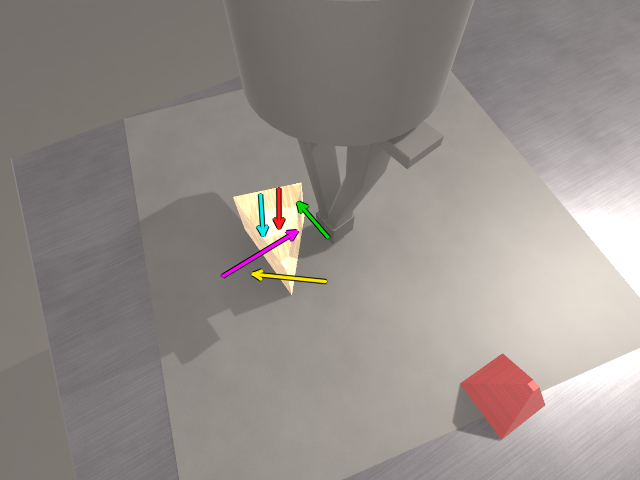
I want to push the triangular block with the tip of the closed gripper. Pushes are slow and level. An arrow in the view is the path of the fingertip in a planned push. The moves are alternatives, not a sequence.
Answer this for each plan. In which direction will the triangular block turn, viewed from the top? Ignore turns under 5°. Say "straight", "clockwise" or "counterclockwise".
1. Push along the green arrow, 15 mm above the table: counterclockwise
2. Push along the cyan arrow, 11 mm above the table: counterclockwise
